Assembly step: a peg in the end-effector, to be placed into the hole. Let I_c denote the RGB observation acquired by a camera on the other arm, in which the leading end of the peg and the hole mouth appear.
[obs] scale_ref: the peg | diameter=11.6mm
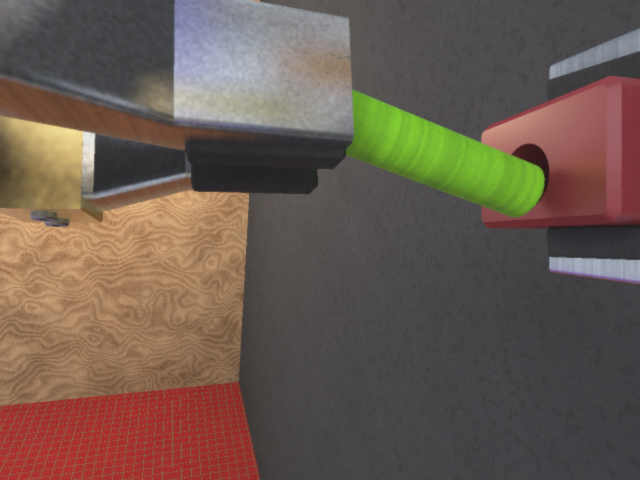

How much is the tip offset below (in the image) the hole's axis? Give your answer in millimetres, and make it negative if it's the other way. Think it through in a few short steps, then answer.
Tip at (527, 193), hole at (524, 177)
Gap along the axis ≈ 3.2 mm
Pushed straight in, it lands at (540, 193)
Its miss has a component of 15.7 px toward the bottom of the picture
Scale that way ≈ 4.65 px/mm
Offset = 15.7 / 4.65 = 3.4 mm
=> 3.4
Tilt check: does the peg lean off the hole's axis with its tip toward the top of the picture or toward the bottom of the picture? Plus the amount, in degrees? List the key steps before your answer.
Tip at (527, 193)
30 mm back along its center line: (401, 143)
If it were straight, that would be at (394, 189)
The difference has a component of 45.9 px toward the top of the picture
At about 5.22 px/mm, that's 45.9 / 5.22 = 8.8 mm
Its rear end leans asin(8.8 / 30) = 17° that way, so its tip points toward the bottom of the picture
=> Down, 17 degrees
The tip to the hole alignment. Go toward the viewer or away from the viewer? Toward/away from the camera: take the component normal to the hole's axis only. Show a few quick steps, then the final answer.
Tip at (527, 193), hole at (524, 177)
Gap along the axis ≈ 3.2 mm
Pushed straight in, it lands at (540, 193)
Its miss has a component of 17.3 px toward the viewer
Scale that way ≈ 3.24 px/mm
Offset = 17.3 / 3.24 = 5.3 mm
=> Away
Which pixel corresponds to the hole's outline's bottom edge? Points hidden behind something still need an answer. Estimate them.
(521, 210)
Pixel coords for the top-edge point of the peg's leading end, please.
(535, 172)
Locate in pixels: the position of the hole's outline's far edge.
(503, 177)
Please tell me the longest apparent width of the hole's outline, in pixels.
68 px
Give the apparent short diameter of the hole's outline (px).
45 px
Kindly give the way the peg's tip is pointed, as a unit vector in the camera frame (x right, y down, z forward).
[0.93, 0.30, 0.23]
